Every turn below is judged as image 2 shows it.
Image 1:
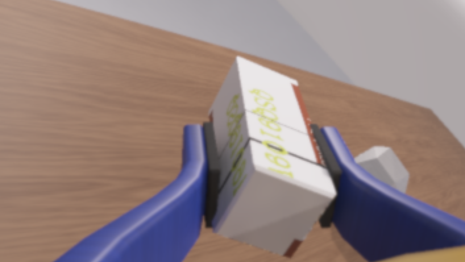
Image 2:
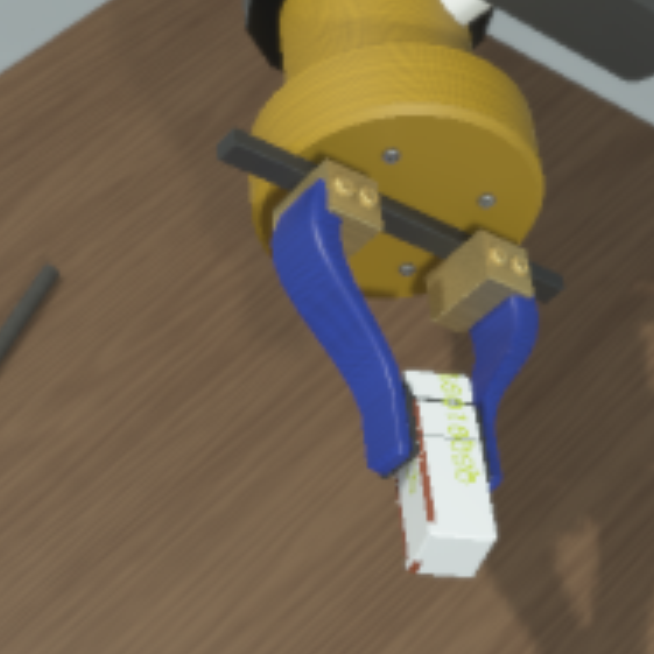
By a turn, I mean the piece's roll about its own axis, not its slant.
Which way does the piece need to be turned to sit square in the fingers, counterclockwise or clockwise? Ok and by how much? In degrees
clockwise, 21°
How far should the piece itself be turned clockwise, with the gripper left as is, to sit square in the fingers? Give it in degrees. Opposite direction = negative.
21
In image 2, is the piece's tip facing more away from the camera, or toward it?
toward
